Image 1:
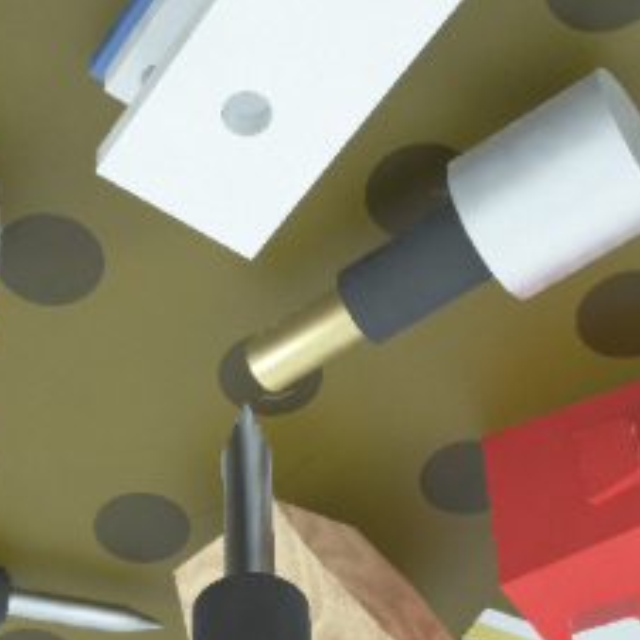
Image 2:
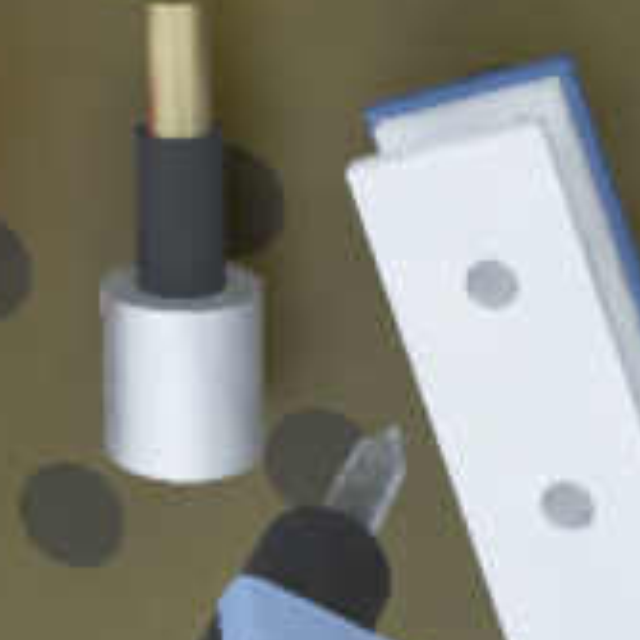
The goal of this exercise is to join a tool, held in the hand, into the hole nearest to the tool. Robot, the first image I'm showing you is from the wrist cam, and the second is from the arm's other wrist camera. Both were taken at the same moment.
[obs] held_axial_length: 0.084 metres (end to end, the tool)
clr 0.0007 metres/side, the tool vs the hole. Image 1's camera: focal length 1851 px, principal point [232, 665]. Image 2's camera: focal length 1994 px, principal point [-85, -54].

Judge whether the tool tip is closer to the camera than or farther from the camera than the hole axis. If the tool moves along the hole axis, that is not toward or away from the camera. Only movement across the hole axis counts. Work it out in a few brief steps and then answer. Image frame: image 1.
Image 1: tip at [245, 406], hole at [246, 114]
Image 2: tip at [394, 430], hole at [491, 284]
Let g be the gap along the axis, d the offset away from image 1's camera, and s the offset to the right in image 1
s ≈ 0.1 mm
In image 1 it looks 31.4 mm out along the axis: 0.52 g + 0.86 d = 31.4
In image 2 it looks -4.1 mm across the axis (right is positive): -0.94 d - 0.35 s = -4.1
Solving: g = 53.2 mm, d = 4.3 mm
Answer: farther
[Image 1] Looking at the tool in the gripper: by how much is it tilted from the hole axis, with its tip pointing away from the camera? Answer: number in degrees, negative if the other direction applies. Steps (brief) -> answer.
Tip at [245, 406]
30 mm back along its center line: [250, 603]
If it were straight, that would be at [244, 597]
The difference has a component of 5.9 px farther from the camera
At about 6.89 px/mm, that's 5.9 / 6.89 = 0.9 mm
Its back end leans asin(0.9 / 30) = 2° that way, so its tip points closer to the camera
Answer: -2
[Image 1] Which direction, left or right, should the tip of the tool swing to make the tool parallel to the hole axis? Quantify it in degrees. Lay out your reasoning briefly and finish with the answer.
Tip at [245, 406]
30 mm back along its center line: [250, 603]
If it were straight, that would be at [244, 597]
The difference has a component of 6.5 px right
At about 9.86 px/mm, that's 6.5 / 9.86 = 0.7 mm
Its back end leans asin(0.7 / 30) = 1° that way, so its tip points left
Answer: right, 1 deg
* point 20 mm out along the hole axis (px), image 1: [246, 202]
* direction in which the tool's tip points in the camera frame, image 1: [-0.01, -0.76, 0.65]
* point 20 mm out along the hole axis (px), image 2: [471, 341]
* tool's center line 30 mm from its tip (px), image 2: [326, 563]
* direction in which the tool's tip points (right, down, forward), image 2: [0.42, -0.18, 0.89]
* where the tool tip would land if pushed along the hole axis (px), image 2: [463, 262]
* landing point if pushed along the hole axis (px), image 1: [247, 144]
